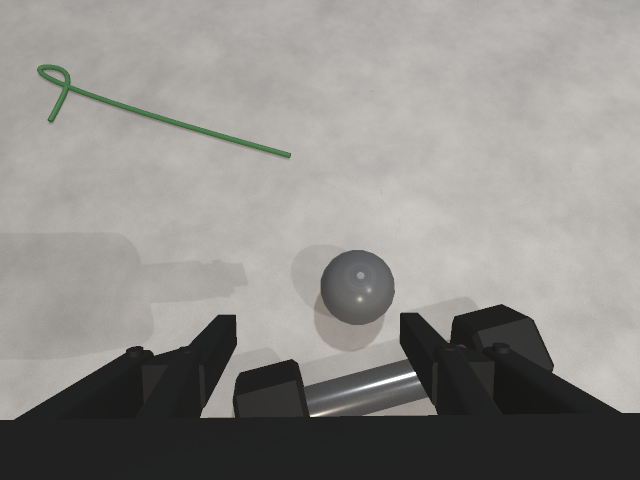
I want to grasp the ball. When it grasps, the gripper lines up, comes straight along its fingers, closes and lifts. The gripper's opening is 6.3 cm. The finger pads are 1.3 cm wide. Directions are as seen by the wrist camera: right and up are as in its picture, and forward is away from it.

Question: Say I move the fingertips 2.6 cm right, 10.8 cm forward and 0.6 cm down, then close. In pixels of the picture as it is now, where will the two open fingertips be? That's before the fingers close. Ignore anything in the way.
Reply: (311, 303) and (408, 302)

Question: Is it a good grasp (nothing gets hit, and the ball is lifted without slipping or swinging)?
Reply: Yes
